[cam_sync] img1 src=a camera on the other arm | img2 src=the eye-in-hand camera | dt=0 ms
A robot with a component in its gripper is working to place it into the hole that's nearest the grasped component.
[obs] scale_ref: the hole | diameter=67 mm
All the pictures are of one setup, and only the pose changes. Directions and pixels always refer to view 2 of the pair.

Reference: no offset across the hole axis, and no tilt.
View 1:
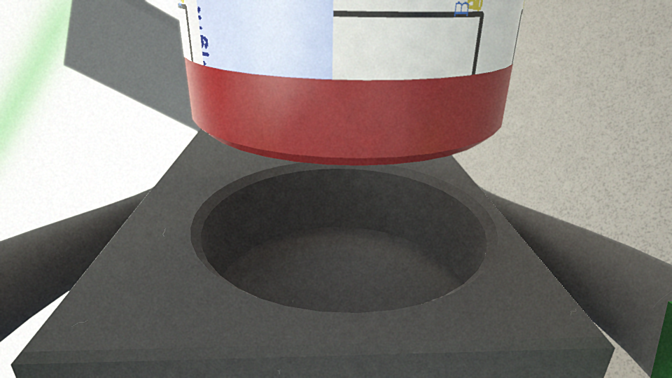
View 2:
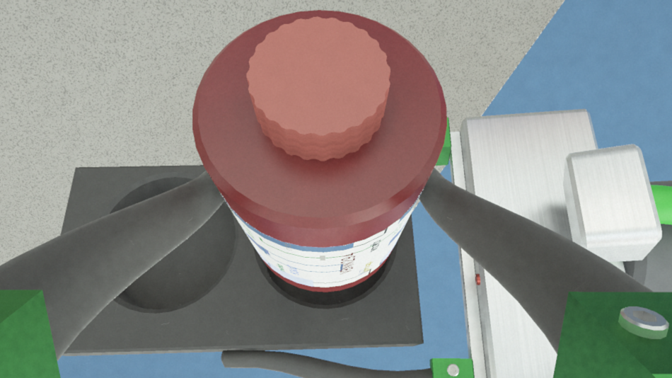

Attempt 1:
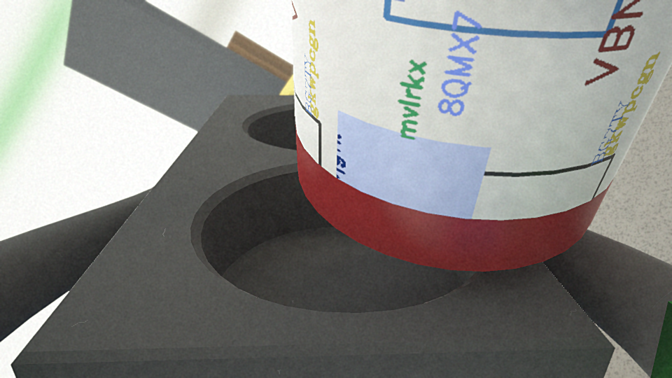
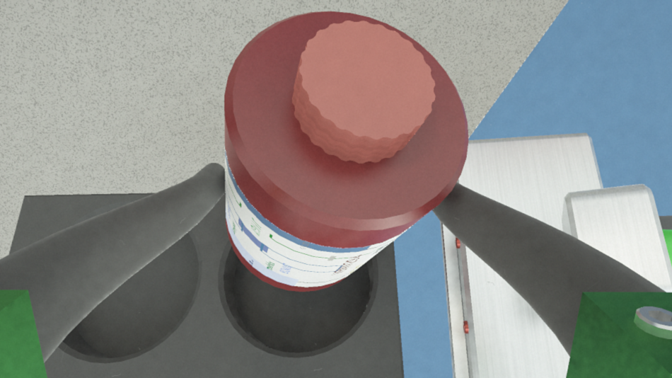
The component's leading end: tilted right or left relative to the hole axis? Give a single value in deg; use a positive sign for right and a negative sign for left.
-12

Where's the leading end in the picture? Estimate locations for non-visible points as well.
[301, 218]

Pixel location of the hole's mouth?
[298, 272]

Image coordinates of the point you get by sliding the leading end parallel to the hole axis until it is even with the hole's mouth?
[303, 226]

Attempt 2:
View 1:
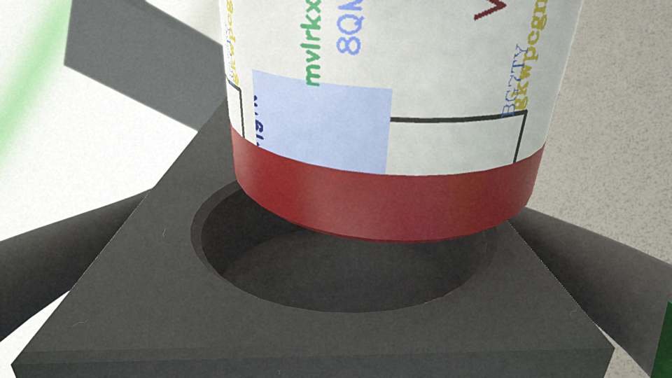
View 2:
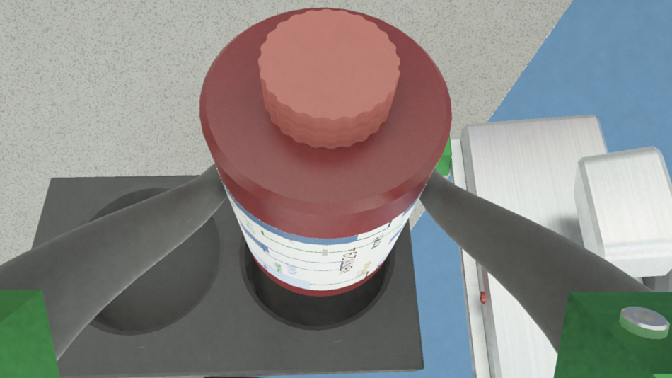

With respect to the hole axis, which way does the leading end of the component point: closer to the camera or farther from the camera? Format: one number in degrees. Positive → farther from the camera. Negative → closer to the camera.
0

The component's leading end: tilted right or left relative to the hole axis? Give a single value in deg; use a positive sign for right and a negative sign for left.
-3

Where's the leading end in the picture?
[320, 223]

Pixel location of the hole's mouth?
[317, 249]

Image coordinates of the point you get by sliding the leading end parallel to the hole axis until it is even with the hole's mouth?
[321, 233]

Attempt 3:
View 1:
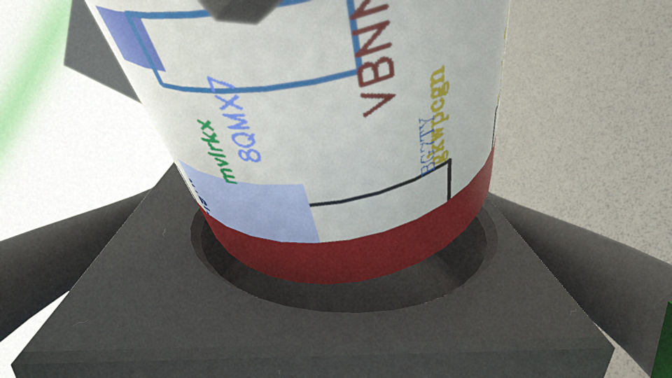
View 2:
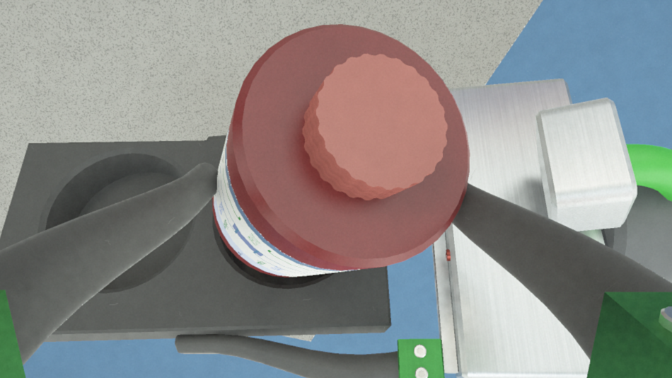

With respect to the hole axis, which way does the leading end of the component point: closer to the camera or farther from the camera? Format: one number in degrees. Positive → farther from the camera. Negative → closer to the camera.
16

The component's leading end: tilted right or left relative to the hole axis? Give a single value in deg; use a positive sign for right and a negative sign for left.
-14

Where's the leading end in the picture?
[287, 203]

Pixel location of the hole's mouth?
[289, 211]

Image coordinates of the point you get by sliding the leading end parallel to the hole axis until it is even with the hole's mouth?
[289, 212]

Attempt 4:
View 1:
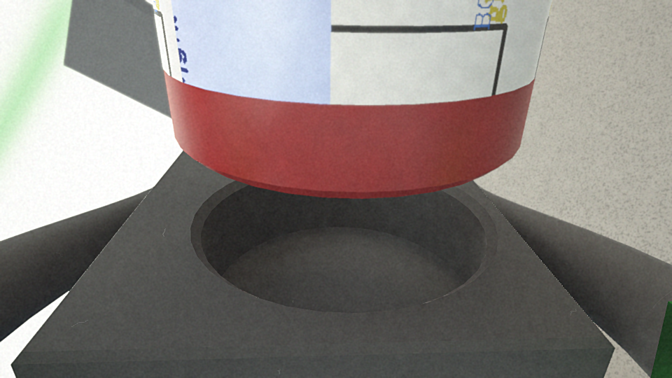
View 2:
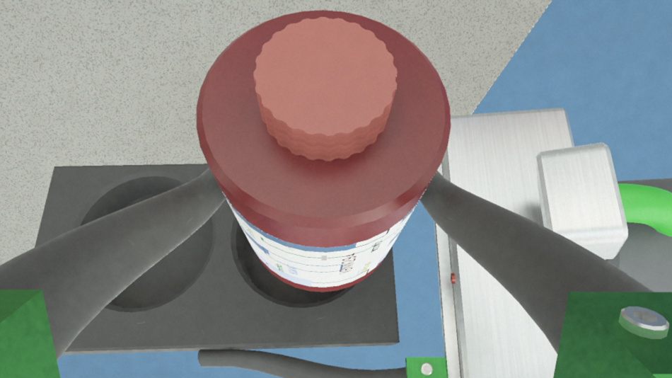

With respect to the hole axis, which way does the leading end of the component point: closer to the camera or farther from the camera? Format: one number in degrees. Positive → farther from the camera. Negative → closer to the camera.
0

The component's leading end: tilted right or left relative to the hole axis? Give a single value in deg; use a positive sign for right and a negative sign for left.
-2

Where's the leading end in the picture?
[322, 218]

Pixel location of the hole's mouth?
[303, 233]

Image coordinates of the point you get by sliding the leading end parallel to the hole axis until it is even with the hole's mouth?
[323, 234]
